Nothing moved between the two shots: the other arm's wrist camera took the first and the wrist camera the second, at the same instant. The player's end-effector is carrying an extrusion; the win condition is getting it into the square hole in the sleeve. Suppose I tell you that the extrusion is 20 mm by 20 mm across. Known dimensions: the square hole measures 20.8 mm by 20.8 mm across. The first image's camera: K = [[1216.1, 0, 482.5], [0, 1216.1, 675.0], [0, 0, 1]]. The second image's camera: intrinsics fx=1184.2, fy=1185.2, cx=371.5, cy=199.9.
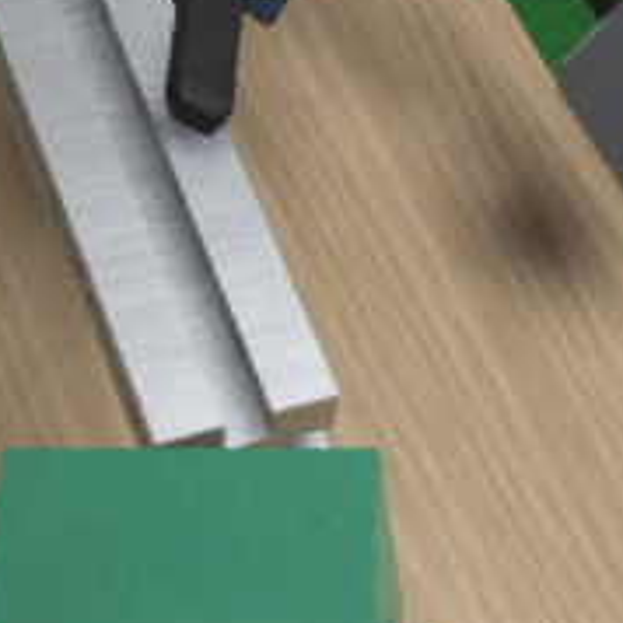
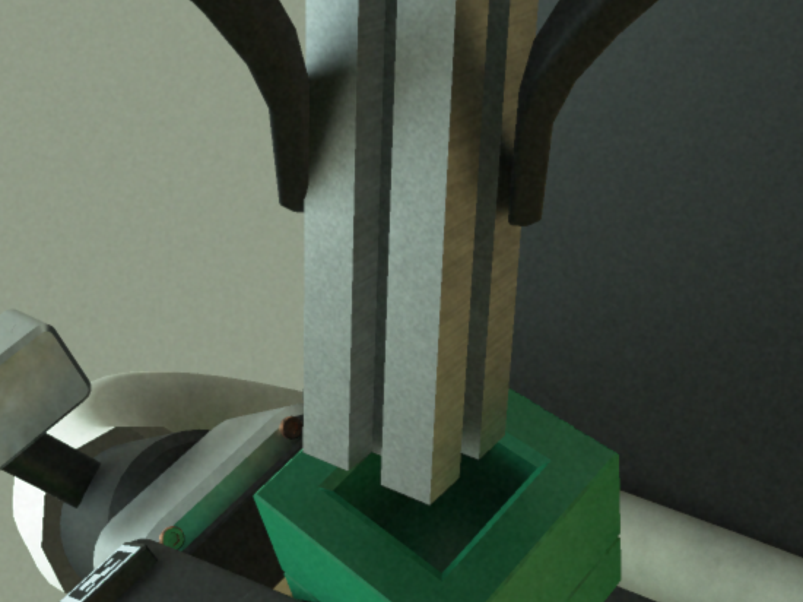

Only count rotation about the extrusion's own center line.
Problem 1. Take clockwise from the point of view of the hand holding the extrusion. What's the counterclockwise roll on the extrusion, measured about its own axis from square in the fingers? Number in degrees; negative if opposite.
-28
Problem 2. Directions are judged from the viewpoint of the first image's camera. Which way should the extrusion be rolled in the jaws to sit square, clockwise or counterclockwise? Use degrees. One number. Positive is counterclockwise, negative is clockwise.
-28
